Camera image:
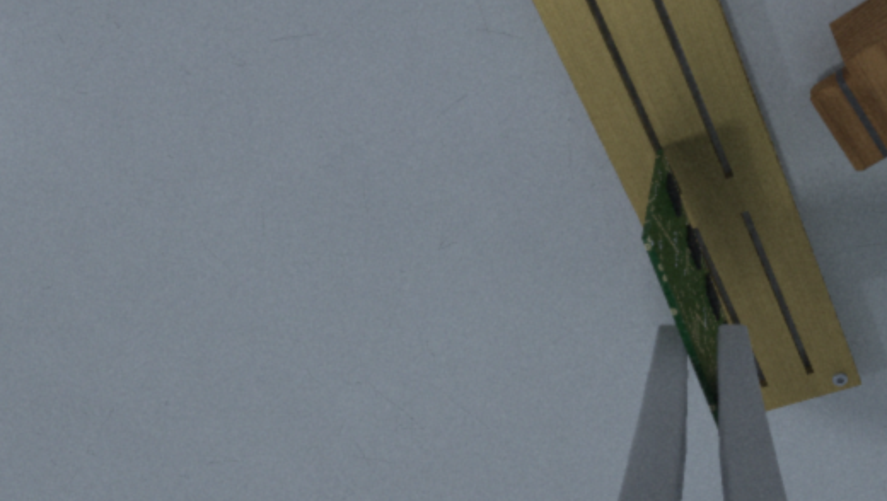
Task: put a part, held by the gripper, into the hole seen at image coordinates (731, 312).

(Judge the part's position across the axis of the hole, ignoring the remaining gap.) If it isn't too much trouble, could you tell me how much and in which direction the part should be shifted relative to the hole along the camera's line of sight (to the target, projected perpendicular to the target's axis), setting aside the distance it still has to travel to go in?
25.5 mm away from the camera
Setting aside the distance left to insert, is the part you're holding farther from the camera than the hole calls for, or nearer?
Nearer
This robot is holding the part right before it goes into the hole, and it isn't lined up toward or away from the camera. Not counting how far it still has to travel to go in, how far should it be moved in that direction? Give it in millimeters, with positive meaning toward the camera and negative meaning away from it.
-25.5 mm
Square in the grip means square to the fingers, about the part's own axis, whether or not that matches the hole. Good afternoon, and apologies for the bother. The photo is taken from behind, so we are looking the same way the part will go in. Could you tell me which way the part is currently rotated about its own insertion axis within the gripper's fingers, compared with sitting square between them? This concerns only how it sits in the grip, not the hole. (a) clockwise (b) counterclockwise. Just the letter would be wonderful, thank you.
b
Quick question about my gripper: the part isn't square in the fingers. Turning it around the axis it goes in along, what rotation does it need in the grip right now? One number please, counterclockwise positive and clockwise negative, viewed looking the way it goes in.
-19°
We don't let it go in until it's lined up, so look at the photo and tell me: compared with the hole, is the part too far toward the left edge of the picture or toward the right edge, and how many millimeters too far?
Toward the left edge, 8.7 mm
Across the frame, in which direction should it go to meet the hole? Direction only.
right
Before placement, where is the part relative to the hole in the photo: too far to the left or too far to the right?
It's too far to the left.
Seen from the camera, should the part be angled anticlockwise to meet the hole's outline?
Yes
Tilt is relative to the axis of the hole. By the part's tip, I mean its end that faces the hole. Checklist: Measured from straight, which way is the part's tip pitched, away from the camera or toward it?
The tip is pitched 12° away from the camera.
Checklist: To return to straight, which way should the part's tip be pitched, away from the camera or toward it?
The tip should be pitched 12° toward the camera.
